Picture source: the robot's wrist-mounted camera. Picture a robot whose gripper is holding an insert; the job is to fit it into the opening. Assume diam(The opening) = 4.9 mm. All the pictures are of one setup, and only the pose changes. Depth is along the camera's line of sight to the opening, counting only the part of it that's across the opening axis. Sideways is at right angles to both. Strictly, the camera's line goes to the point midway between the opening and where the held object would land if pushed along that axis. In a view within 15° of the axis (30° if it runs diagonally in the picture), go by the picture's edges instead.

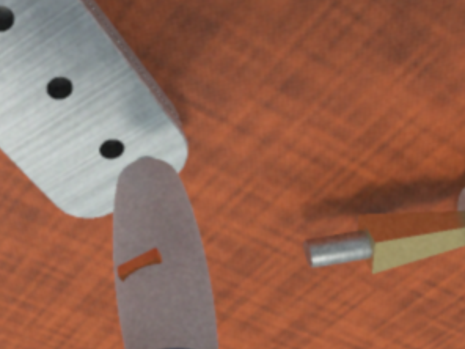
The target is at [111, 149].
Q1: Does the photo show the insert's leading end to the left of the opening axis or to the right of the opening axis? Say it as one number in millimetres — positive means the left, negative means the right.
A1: -5

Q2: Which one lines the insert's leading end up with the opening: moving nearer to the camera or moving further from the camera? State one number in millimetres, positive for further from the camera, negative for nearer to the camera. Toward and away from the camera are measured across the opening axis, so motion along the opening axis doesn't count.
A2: 3

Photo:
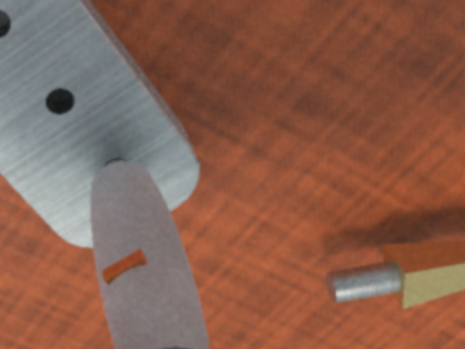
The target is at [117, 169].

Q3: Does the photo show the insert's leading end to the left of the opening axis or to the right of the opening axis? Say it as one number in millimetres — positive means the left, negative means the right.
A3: 0

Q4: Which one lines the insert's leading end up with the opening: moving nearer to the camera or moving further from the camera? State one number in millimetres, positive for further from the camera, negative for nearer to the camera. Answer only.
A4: 0

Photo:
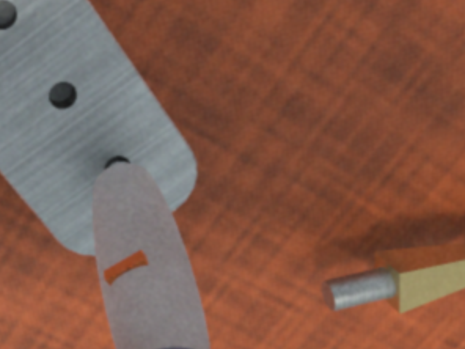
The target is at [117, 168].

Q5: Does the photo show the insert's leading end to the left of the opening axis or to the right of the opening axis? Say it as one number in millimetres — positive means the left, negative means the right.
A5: 0

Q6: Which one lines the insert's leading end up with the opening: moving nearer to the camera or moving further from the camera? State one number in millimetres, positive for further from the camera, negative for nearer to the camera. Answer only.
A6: 0
